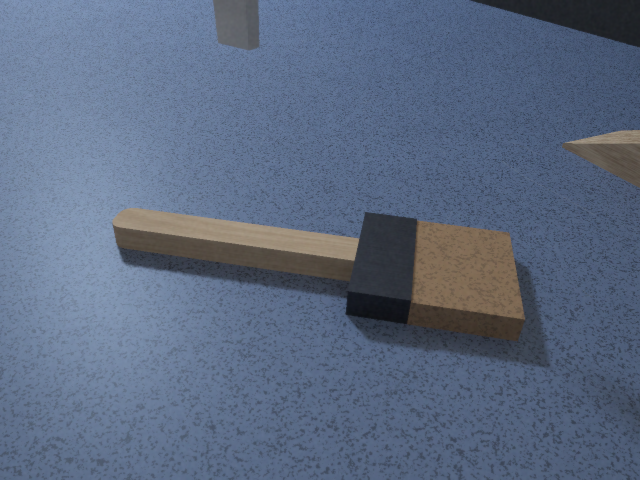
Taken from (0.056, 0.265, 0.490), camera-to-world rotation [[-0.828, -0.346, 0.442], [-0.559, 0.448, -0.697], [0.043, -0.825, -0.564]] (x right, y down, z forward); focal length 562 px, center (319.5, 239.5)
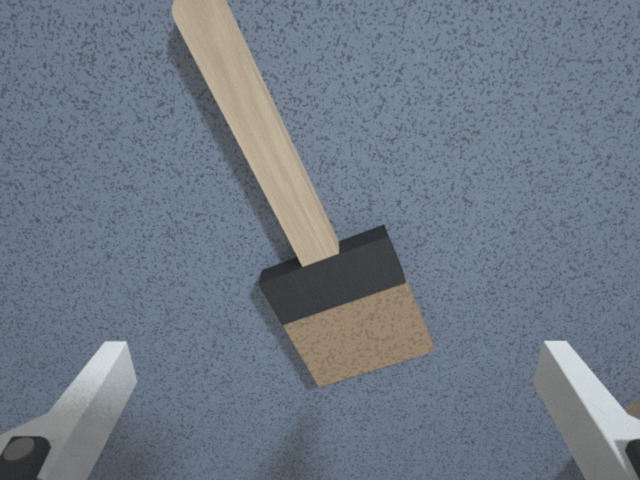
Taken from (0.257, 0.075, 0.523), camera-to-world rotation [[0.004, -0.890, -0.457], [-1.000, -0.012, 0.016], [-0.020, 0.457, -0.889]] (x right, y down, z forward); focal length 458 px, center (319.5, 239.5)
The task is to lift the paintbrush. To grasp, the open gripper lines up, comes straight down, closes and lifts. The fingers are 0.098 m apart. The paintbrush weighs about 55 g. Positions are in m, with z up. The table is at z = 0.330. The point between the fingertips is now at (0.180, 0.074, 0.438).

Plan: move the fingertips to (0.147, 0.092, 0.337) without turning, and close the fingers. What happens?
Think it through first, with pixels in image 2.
Open fingertips: (189, 267) and (396, 266)
Their height above the table: 0.007 m
Way in: a finger hits the paintbrush at (397, 284).
Answer: A finger hits the paintbrush on the way in.

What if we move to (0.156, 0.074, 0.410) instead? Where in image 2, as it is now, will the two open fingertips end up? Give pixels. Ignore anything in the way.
(179, 360) and (485, 360)

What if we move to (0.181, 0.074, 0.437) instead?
(133, 356) and (536, 356)

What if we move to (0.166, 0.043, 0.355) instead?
(287, 253) and (523, 251)

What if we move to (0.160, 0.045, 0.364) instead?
(281, 274) and (524, 273)

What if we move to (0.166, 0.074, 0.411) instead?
(174, 337) and (491, 337)

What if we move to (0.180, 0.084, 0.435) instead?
(98, 352) and (491, 352)

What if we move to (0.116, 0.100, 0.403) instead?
(130, 426) and (389, 427)
